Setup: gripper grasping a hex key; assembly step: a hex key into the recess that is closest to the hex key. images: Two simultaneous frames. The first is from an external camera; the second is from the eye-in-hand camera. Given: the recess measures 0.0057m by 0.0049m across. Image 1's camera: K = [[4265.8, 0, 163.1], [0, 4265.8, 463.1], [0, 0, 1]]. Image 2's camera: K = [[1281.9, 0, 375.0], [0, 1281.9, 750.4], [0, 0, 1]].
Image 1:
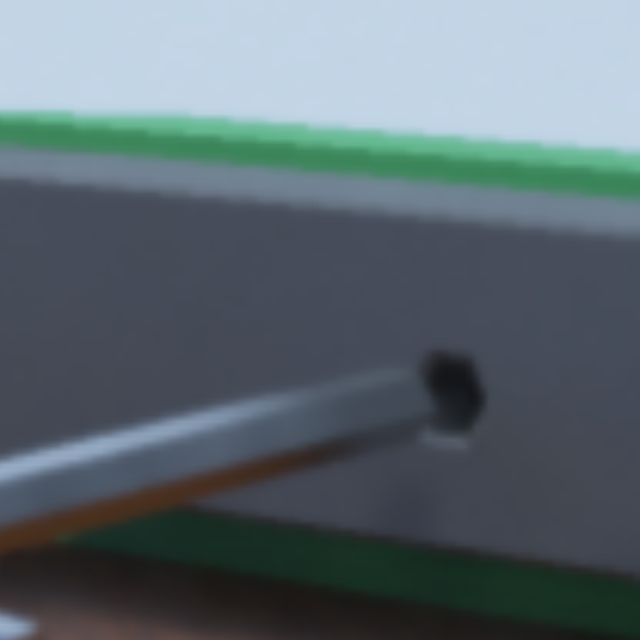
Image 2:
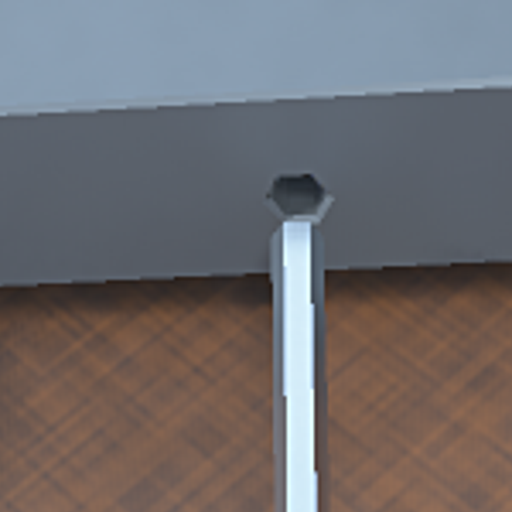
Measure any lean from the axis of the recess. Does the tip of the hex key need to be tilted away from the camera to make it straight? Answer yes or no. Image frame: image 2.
yes
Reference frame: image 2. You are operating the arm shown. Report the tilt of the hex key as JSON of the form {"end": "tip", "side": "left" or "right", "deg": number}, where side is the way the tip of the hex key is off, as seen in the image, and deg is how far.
{"end": "tip", "side": "left", "deg": 2}
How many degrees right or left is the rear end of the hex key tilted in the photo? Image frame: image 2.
2° right.
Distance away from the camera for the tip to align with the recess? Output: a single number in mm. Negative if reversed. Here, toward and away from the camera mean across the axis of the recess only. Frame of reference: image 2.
0
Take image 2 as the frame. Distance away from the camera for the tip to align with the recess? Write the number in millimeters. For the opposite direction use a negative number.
0
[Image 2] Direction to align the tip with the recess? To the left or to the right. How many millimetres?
0 mm
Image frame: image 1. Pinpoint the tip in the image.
(406, 403)
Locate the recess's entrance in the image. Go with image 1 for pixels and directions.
(447, 399)
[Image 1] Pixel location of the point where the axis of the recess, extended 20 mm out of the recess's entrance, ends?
(250, 412)
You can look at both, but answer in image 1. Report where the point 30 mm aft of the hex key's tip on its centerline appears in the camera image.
(103, 481)
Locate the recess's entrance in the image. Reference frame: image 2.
(298, 200)
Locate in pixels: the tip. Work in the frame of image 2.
(297, 234)
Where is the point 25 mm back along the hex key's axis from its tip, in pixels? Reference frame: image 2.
(301, 464)
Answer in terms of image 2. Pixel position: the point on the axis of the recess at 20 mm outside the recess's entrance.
(293, 363)
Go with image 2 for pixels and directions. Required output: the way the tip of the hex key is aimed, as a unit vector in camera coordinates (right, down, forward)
[-0.03, -0.96, 0.29]
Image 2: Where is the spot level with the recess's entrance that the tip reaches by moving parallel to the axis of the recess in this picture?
(298, 200)
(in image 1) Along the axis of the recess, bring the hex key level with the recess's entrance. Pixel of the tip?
(446, 400)
